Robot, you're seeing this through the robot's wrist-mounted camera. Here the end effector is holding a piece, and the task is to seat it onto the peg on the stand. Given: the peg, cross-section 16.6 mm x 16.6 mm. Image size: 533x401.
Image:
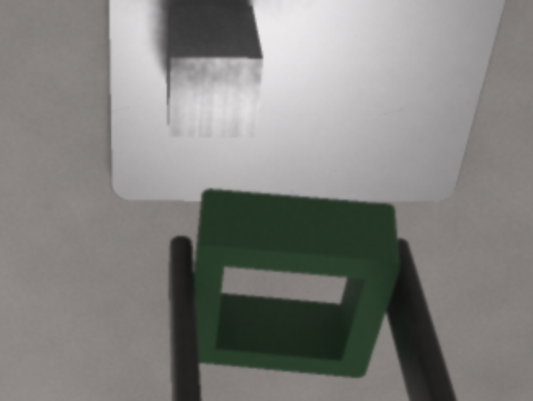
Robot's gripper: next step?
Tilt the piece's tail end 8 degrees right and 8 degrees toward the camera, pivoting on its leading end. Move the piece 8 mm left and 3 mm toward the camera. Then slide it straight on.
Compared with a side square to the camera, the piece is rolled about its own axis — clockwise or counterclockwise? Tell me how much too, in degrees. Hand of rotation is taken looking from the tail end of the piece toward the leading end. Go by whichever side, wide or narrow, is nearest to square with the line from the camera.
clockwise, 6 degrees
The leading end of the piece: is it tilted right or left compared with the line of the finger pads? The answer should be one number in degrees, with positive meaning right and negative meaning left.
6
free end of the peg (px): (214, 98)
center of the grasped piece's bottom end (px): (286, 258)
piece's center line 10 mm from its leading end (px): (286, 310)
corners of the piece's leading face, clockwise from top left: (202, 186), (396, 202), (361, 321), (192, 306)
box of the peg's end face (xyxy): [168, 57, 263, 137]
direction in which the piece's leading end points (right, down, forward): [0.11, -0.75, 0.65]
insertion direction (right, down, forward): [0.00, -0.65, 0.76]
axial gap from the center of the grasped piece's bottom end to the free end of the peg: 44 mm
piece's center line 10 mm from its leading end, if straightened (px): (295, 303)
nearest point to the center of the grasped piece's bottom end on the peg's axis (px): (232, 253)
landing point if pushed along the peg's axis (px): (259, 103)
